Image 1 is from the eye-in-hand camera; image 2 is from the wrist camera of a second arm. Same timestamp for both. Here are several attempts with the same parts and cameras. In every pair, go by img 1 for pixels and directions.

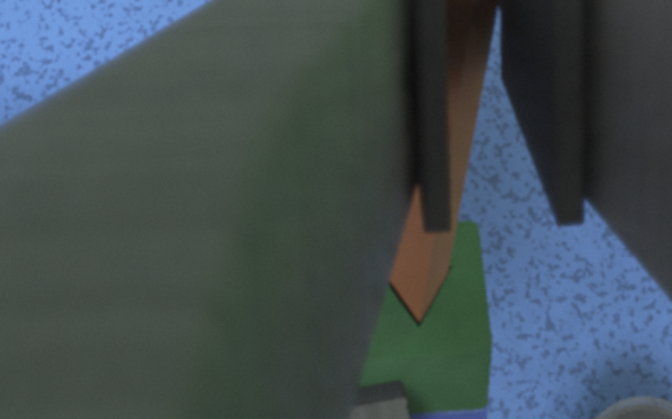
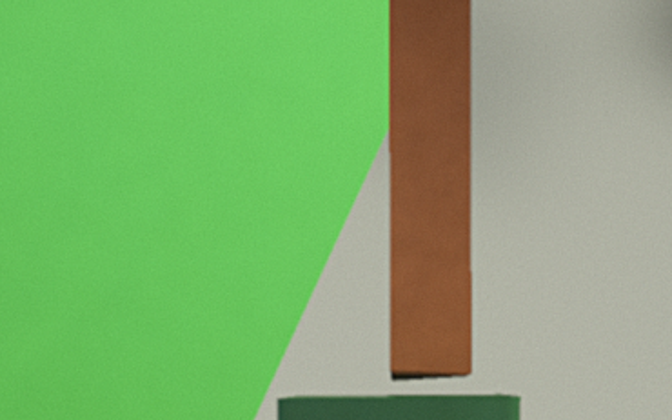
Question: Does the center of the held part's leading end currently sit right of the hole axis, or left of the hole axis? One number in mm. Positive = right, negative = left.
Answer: 0.1
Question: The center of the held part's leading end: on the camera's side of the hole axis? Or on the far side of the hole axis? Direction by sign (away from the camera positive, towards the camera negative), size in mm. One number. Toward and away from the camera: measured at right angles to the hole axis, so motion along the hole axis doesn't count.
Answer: -1.8
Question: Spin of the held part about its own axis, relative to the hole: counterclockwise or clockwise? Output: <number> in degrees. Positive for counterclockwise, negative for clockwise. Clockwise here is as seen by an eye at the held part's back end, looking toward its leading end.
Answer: 0
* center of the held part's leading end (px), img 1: (417, 290)
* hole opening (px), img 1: (416, 286)
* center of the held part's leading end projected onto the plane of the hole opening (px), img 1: (417, 297)
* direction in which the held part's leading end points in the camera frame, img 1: [-0.09, 0.75, 0.66]

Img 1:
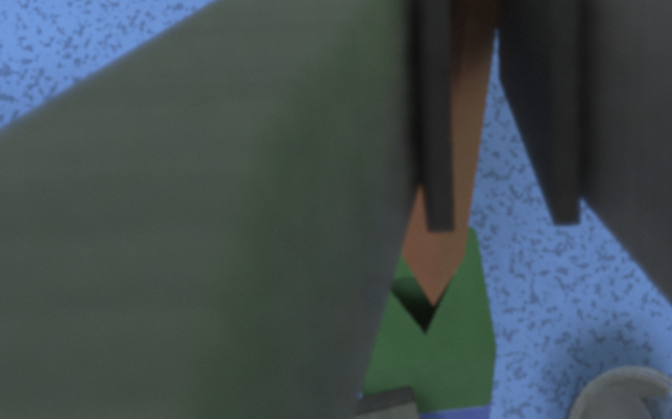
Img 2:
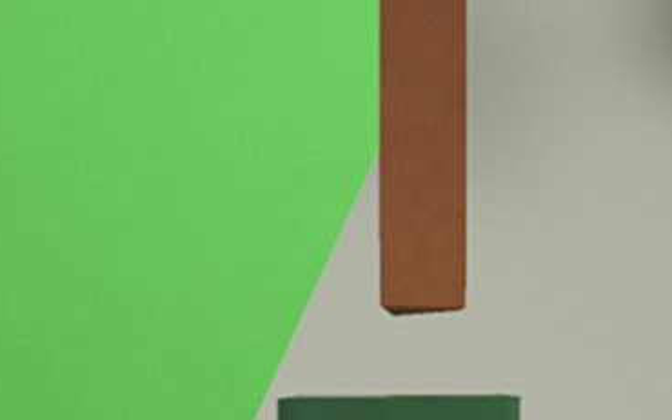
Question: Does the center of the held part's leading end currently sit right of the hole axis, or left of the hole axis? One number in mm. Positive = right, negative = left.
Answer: 1.8
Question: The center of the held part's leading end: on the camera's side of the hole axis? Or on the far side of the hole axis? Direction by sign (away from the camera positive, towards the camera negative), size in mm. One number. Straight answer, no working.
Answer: -1.1
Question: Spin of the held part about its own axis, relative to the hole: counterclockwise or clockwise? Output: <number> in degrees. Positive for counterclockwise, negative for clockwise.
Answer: -7
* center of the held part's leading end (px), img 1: (433, 273)
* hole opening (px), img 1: (420, 294)
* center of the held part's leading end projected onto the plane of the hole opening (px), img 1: (432, 301)
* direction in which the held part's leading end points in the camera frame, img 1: [-0.05, 0.71, 0.70]

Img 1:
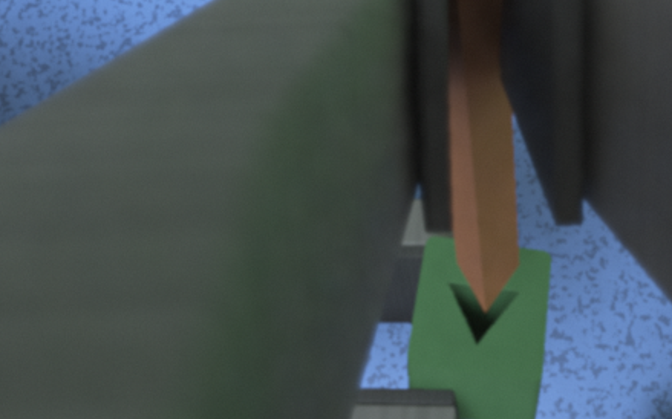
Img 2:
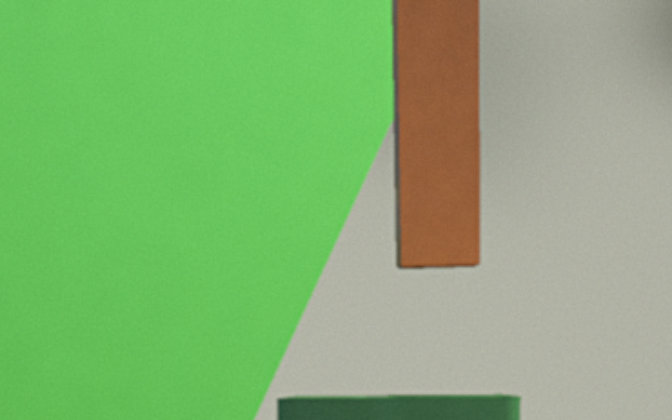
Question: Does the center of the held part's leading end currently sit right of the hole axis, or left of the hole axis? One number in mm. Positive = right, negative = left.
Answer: 0.6
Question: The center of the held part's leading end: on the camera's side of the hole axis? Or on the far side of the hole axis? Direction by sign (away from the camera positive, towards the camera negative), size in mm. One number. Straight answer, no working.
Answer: -2.6
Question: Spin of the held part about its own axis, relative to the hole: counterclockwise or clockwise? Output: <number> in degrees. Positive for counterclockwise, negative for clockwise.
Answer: 3
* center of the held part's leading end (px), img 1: (487, 280)
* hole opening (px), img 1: (481, 305)
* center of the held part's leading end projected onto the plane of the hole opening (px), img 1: (484, 322)
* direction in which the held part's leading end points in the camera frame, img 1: [0.09, 0.73, 0.68]

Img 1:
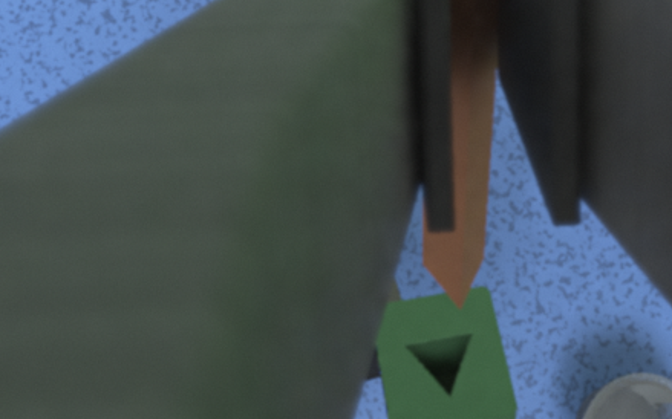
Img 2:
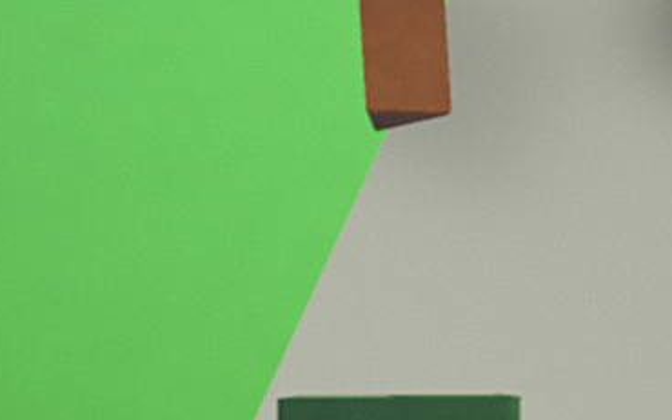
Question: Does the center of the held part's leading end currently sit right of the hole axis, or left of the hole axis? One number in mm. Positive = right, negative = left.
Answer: 2.2
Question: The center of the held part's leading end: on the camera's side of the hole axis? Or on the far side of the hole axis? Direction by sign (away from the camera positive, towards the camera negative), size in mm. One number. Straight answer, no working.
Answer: 0.4
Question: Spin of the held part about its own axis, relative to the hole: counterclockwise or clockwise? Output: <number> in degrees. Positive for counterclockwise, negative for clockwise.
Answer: -4
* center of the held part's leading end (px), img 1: (455, 278)
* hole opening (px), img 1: (442, 357)
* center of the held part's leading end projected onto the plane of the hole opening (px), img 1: (456, 354)
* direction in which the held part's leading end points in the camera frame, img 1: [0.00, 0.72, 0.69]
